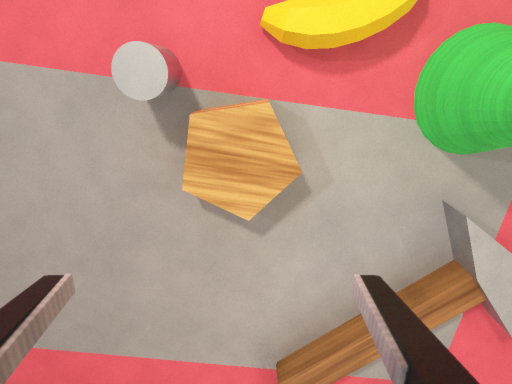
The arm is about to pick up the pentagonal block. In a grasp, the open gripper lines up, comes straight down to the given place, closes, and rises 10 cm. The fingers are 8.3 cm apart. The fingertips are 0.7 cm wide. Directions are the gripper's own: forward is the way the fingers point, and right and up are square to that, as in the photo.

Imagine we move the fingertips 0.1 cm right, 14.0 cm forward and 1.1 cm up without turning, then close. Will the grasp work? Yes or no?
Yes
